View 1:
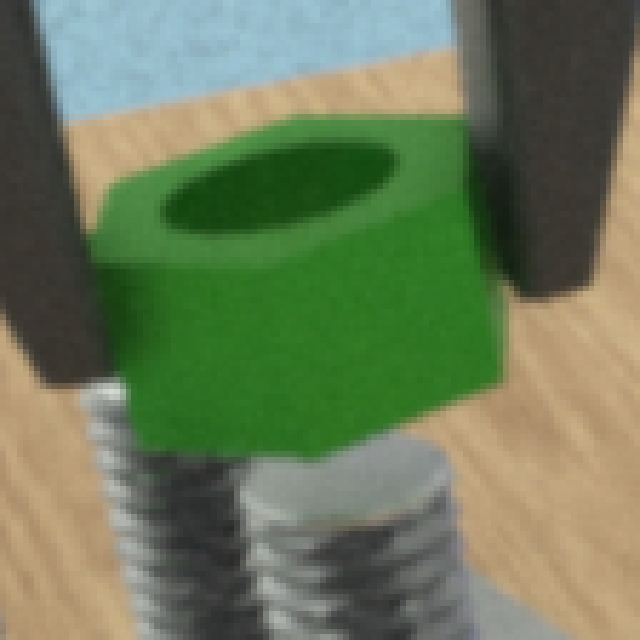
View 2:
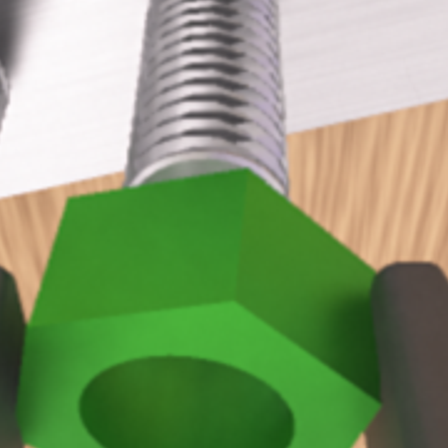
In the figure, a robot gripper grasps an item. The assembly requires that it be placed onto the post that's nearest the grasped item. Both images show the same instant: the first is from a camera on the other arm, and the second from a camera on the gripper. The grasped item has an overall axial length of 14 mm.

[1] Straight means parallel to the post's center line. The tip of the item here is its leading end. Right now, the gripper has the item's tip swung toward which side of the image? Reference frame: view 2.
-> Right
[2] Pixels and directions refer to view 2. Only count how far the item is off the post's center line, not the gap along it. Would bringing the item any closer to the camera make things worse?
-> No
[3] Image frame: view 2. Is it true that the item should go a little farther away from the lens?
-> No
